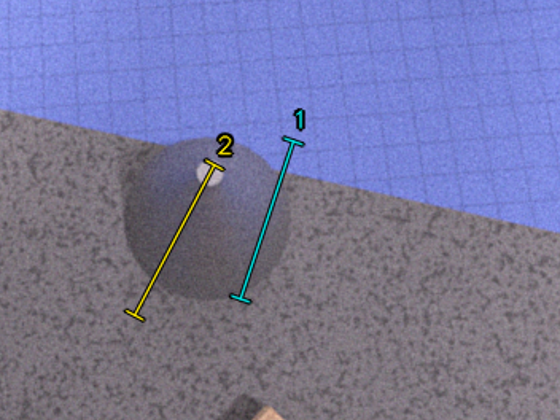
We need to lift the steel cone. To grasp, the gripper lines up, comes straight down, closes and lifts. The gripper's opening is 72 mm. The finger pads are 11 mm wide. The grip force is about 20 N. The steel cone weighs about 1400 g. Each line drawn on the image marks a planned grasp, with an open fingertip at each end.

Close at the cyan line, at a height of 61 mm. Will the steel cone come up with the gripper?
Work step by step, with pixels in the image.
Open fingertips: (240, 298) and (293, 141)
Way in: clear.
Between the pads: nothing. They close 7 mm to the side of it.
Answer: No.
